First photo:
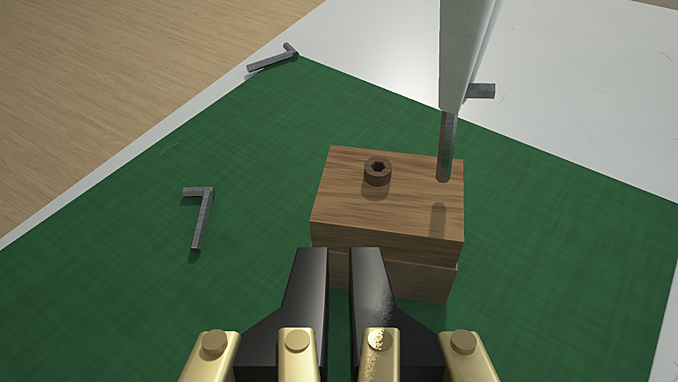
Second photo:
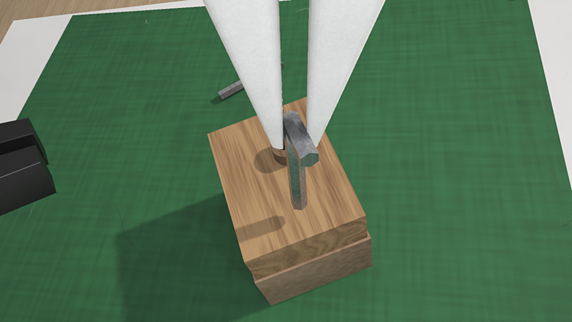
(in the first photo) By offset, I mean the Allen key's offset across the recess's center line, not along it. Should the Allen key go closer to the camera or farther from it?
Farther
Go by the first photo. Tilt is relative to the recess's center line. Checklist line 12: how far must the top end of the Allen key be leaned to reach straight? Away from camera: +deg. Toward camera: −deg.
-8°
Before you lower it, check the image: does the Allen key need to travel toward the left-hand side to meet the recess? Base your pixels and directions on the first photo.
Yes
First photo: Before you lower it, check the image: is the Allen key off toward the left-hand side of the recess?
No
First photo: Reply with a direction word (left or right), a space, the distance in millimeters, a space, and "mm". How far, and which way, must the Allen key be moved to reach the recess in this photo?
left 26.8 mm
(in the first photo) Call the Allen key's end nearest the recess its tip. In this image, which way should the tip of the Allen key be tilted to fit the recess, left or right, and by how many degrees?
Left, 5 degrees
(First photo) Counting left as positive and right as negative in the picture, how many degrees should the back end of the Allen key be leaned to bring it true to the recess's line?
-5°
